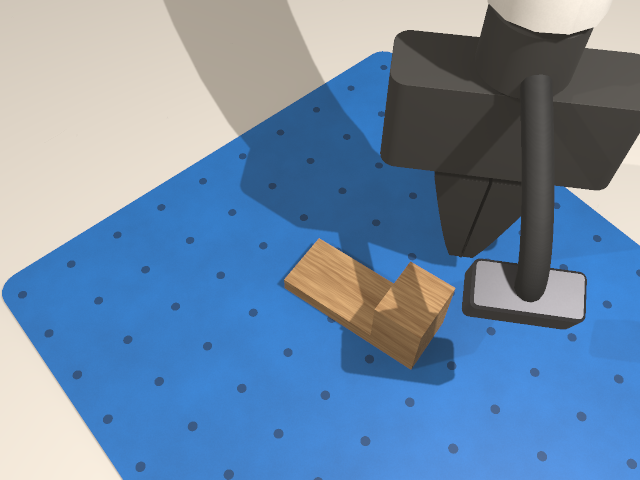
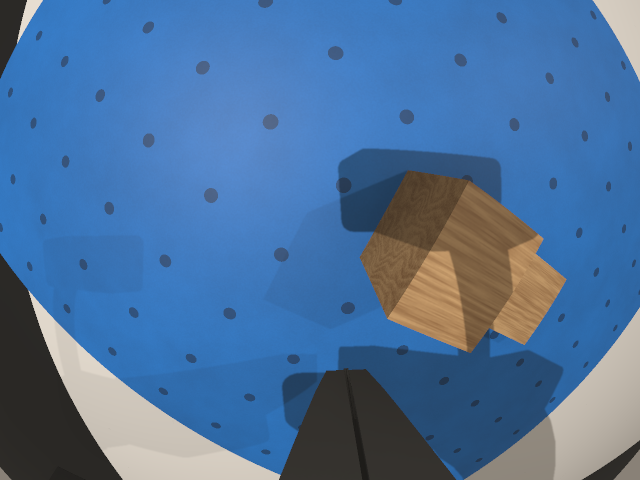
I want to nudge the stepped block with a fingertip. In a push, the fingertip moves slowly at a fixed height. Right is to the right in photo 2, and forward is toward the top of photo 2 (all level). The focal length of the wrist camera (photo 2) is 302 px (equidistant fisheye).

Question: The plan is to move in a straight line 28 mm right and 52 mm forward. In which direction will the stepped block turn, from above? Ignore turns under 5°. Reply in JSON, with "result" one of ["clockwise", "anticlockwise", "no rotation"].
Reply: {"result": "clockwise"}
